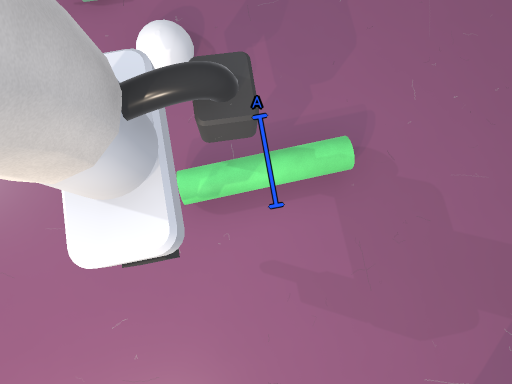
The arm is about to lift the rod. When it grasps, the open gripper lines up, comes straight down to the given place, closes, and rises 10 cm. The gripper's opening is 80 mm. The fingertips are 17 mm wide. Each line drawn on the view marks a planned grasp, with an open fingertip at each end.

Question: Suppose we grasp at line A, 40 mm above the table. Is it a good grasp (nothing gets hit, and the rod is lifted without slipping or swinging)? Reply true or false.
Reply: false
